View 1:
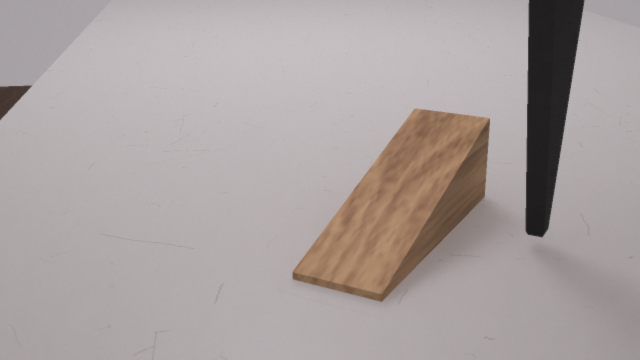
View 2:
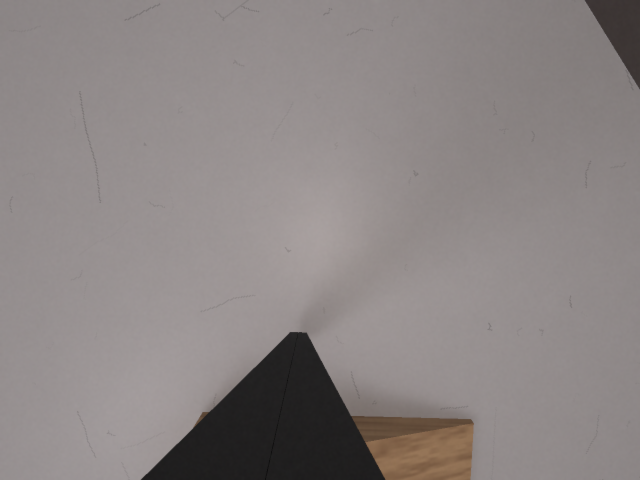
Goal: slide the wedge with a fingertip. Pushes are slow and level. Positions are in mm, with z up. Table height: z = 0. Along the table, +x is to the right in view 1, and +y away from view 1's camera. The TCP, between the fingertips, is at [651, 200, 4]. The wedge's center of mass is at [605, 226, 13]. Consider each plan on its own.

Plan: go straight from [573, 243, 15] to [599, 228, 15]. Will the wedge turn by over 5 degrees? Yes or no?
No

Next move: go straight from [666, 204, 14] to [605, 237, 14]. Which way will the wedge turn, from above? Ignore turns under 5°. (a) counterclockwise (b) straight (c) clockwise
a

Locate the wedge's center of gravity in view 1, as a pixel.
[415, 191]

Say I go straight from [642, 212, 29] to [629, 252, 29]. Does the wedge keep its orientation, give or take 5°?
No.

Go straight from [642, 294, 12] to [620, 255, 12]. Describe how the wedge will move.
It slides along with almost no turn.

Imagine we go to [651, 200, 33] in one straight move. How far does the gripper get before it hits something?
All the way

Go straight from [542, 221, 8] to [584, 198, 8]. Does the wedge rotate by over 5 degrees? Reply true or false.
true

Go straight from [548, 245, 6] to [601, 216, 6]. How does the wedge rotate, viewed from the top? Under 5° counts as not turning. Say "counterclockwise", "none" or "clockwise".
counterclockwise

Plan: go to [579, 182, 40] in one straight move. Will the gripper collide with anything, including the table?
No

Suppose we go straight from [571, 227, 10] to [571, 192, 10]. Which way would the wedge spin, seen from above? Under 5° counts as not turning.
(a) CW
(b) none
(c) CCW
c

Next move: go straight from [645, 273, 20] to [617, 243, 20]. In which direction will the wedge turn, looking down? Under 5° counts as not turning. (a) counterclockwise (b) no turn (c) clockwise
b

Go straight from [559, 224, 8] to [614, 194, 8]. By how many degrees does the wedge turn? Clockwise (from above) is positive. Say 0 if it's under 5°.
-45
